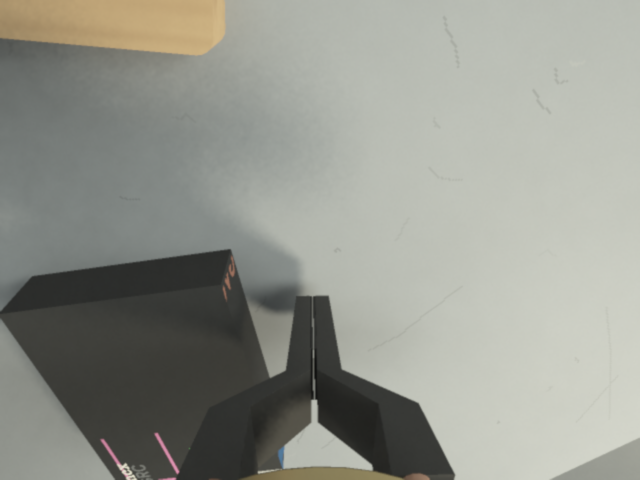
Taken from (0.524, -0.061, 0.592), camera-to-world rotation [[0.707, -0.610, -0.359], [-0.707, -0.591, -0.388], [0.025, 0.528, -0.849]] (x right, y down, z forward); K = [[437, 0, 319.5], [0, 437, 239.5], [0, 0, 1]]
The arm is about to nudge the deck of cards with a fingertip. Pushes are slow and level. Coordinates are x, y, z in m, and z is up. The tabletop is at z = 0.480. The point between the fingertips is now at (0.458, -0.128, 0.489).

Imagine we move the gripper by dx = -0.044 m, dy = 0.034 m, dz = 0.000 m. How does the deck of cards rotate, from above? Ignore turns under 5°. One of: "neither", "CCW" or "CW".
CCW
